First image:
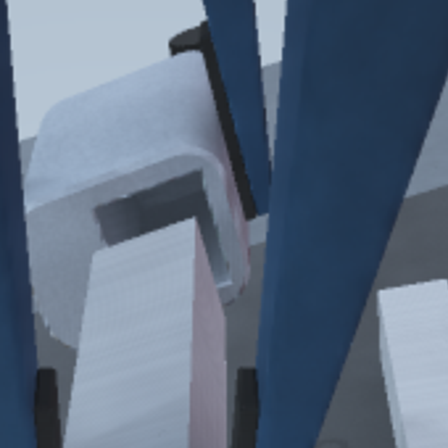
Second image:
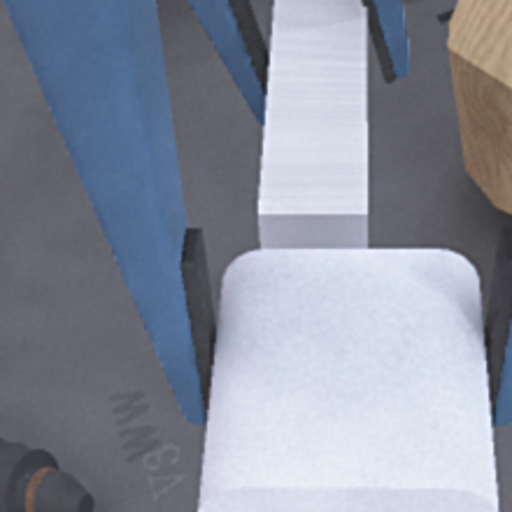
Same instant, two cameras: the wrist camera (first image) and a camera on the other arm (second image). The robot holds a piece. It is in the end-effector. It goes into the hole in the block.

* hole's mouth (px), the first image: (163, 246)
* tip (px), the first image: (160, 287)
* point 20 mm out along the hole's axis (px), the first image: (158, 302)
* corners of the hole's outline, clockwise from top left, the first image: (93, 210), (199, 171), (229, 281), (130, 314)
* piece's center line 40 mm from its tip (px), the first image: (151, 420)
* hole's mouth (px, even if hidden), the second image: (312, 321)
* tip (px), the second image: (314, 261)
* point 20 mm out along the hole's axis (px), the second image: (315, 239)
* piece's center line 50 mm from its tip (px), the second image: (319, 87)
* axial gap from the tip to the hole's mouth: 14.5 mm
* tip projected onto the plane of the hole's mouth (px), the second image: (311, 322)
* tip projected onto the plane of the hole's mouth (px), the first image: (164, 247)

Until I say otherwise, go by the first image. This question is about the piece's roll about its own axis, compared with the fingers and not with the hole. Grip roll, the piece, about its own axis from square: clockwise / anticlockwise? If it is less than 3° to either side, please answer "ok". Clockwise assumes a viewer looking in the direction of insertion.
anticlockwise

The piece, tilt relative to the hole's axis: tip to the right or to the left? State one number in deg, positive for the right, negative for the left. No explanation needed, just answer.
0

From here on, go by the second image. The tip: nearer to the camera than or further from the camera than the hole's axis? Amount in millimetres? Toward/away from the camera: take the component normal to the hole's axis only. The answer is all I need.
further, 0.1 mm
